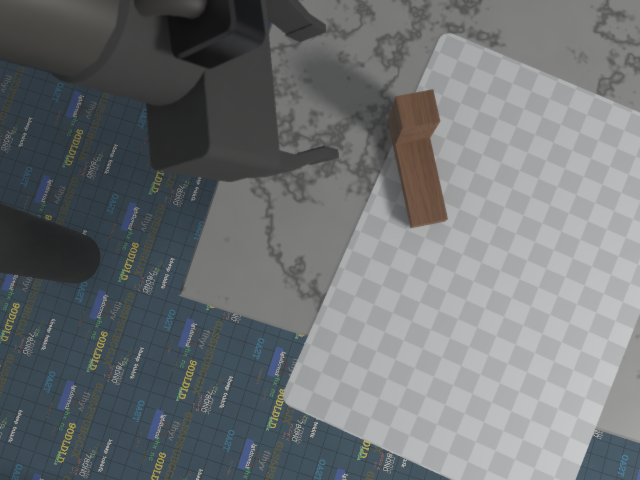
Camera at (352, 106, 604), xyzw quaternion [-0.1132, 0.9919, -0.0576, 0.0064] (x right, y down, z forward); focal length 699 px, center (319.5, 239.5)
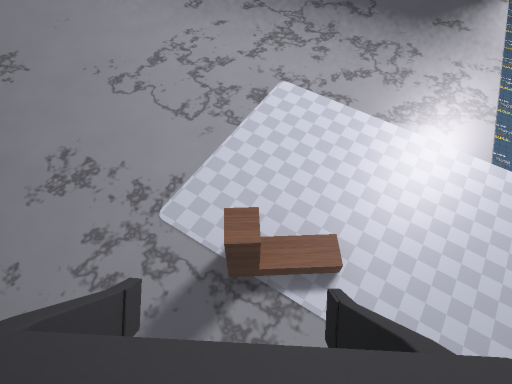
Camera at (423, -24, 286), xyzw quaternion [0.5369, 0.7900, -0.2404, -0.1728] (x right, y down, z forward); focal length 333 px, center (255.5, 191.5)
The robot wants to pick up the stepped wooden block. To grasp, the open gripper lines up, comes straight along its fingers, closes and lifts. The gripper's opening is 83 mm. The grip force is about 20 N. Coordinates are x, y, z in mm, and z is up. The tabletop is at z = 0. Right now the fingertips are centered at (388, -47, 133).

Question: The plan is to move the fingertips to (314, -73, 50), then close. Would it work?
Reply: Yes.

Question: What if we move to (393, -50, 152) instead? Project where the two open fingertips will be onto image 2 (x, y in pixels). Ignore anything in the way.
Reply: (111, 300) and (321, 311)

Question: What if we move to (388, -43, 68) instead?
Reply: (175, 336) and (311, 344)

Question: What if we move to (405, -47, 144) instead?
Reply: (109, 336) and (320, 347)

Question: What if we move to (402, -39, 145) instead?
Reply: (130, 336) and (341, 348)

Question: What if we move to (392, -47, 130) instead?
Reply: (137, 314) and (322, 324)

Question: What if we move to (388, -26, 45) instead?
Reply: (205, 354) and (331, 361)

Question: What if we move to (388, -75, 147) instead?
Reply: (74, 269) and (266, 279)
